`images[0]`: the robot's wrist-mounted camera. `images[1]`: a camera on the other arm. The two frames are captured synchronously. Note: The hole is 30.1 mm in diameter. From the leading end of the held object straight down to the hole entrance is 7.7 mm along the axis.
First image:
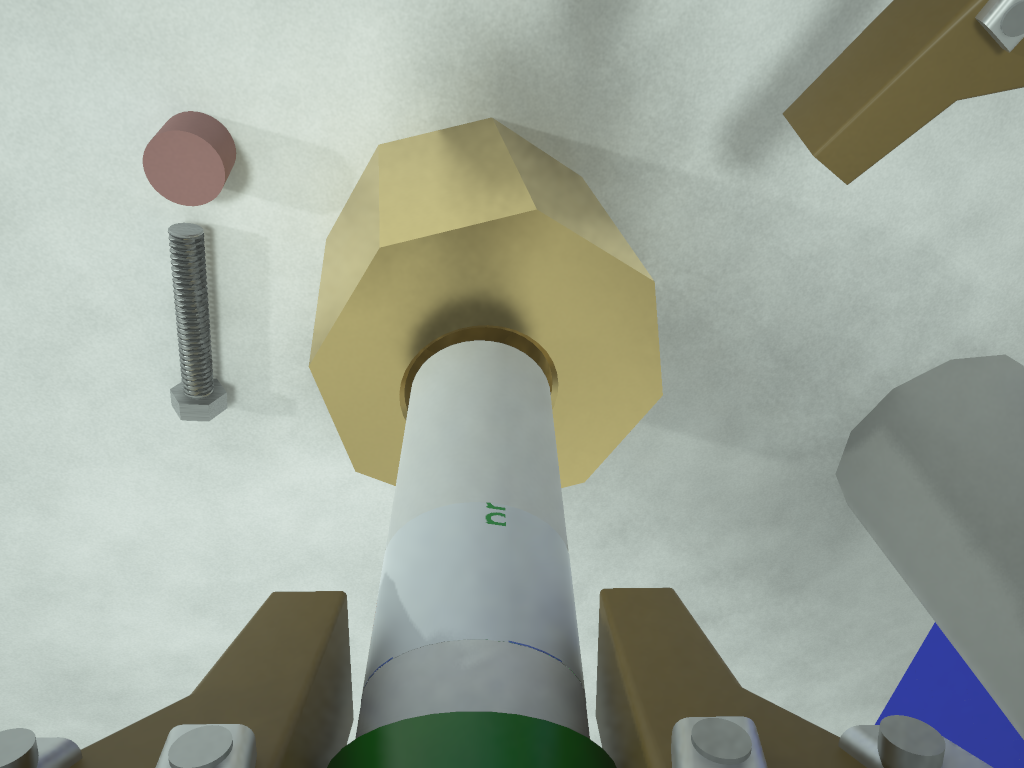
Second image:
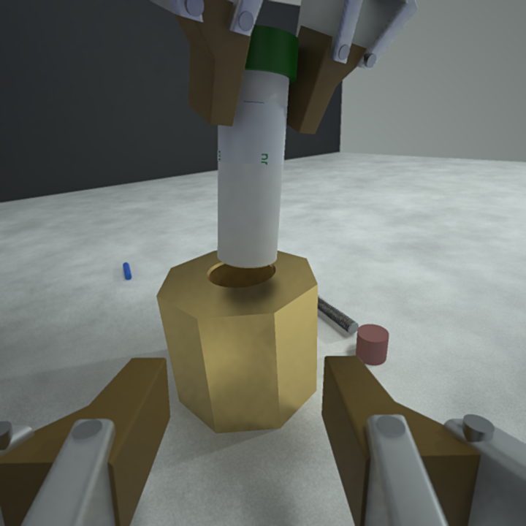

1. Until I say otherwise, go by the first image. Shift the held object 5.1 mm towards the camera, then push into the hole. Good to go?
No. That move goes the wrong way. Tilt the held object's back end 7° right, pivoting on its leading end. Move the held object 5.1 mm away from the camera. Then guide it straight in.
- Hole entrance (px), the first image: (480, 394)
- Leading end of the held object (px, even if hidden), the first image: (480, 396)
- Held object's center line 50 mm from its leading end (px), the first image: (476, 623)
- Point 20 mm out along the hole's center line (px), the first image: (493, 460)
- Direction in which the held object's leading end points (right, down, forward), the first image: [-0.02, -0.58, 0.82]
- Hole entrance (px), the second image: (241, 271)
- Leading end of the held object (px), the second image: (247, 258)
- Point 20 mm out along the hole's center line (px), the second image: (237, 230)
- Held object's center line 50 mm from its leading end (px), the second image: (251, 138)
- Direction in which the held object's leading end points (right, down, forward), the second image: [-0.05, 0.94, 0.33]
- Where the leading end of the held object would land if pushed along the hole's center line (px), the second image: (248, 274)
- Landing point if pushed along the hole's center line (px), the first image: (476, 374)
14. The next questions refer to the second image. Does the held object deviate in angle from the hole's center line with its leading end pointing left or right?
Left
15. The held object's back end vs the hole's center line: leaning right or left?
Right
